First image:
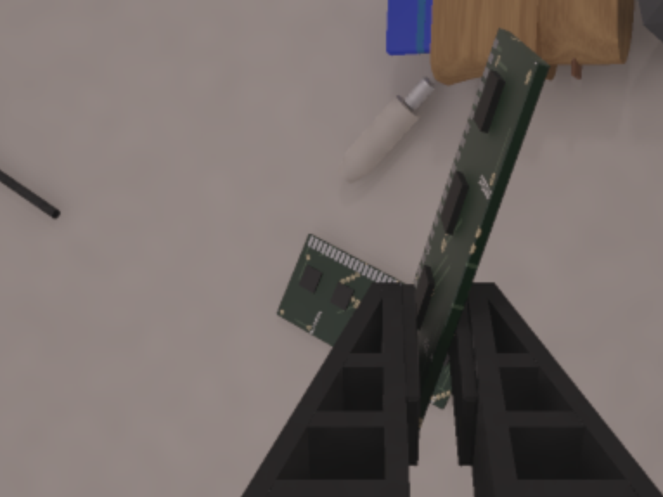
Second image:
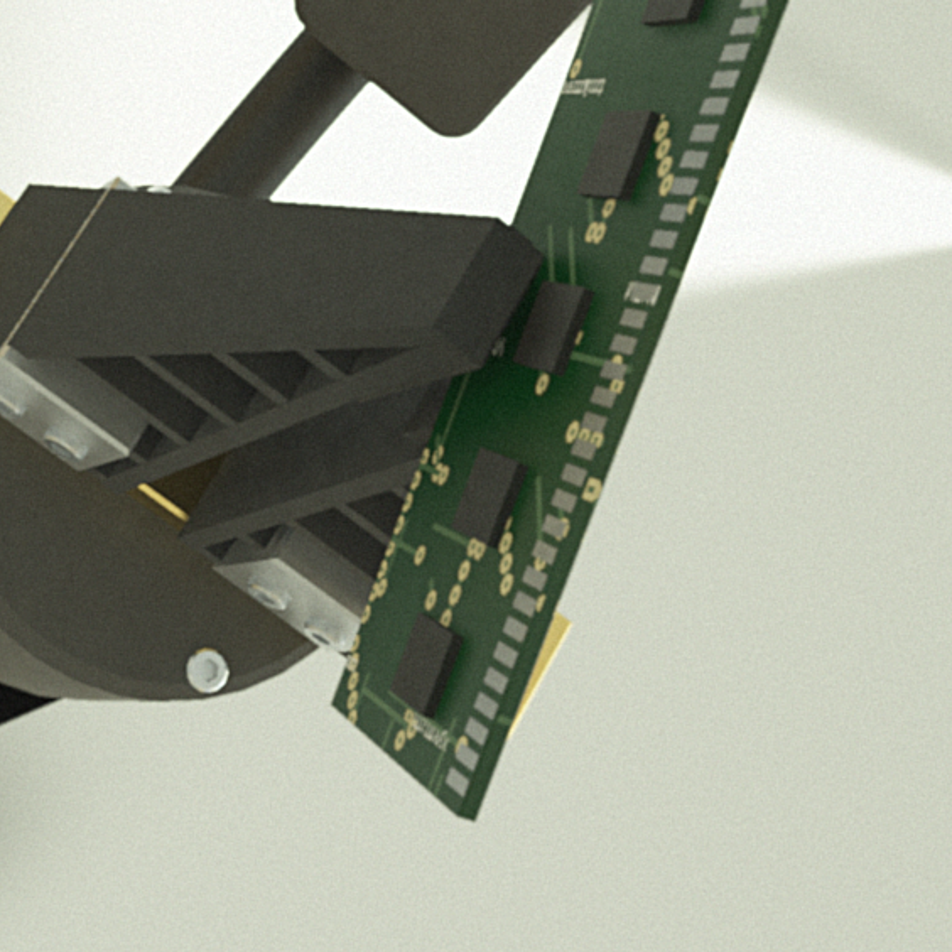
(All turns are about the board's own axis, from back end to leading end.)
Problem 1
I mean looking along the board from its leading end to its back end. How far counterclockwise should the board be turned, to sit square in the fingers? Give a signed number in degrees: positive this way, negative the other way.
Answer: -17
